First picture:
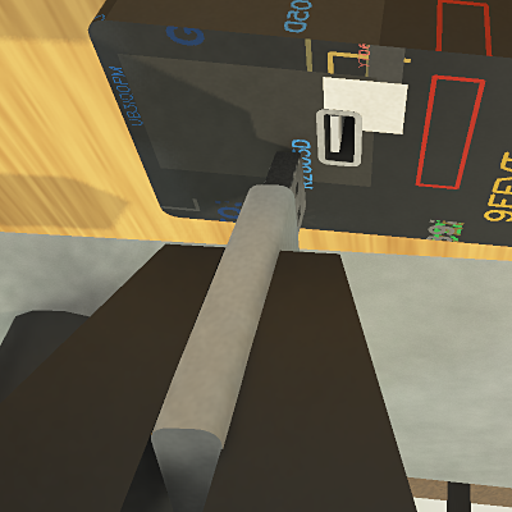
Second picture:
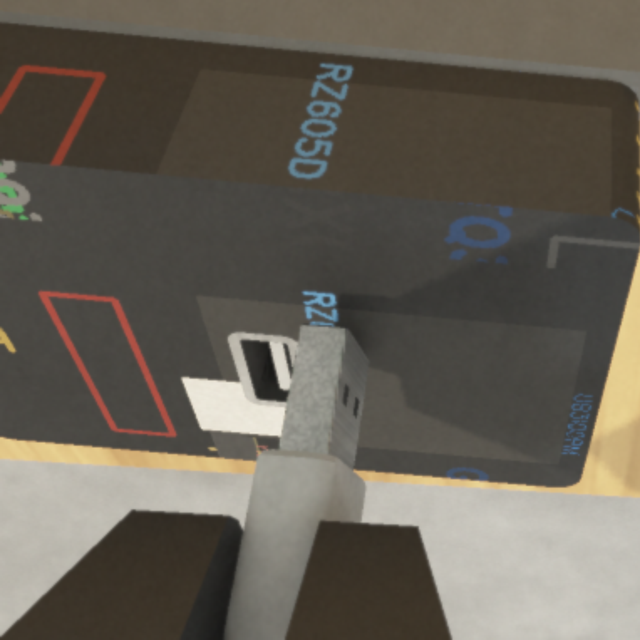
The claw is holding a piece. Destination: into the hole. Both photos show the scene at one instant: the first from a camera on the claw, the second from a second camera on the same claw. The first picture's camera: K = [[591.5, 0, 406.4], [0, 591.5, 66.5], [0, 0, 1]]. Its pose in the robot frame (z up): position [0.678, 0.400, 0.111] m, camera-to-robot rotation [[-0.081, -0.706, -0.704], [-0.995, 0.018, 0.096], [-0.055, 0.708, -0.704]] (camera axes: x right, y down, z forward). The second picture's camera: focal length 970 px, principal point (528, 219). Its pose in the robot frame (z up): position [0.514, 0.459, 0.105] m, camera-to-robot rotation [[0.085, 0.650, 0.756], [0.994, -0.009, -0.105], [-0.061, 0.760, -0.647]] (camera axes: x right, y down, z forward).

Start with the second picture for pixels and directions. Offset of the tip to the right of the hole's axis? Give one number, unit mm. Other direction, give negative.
5.7
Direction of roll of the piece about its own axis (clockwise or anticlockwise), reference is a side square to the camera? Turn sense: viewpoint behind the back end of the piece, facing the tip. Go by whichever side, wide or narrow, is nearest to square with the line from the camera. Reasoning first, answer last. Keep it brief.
Across its tip, its midline runs from (314, 340) to (359, 343)
Square to the camera, that would run from (314, 339) to (360, 345)
So it's rolled about 14° anticlockwise
Answer: Anticlockwise
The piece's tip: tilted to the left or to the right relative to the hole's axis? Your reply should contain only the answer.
Left
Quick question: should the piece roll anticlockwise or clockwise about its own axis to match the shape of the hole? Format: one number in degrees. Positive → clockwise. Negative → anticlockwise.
4
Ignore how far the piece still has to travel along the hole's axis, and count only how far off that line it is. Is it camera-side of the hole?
Yes.
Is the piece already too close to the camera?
Yes
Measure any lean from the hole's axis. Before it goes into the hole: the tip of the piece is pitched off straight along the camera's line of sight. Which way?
Toward the lens
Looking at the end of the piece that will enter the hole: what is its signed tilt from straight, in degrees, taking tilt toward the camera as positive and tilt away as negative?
17°
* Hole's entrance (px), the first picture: (339, 139)
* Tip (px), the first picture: (291, 179)
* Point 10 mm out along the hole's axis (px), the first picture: (330, 191)
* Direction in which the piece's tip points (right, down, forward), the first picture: [0.03, -0.47, 0.88]
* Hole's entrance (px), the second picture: (271, 372)
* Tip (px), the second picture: (337, 342)
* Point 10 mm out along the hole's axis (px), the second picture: (248, 458)
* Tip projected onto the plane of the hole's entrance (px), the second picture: (340, 326)
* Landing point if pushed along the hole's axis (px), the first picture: (293, 170)
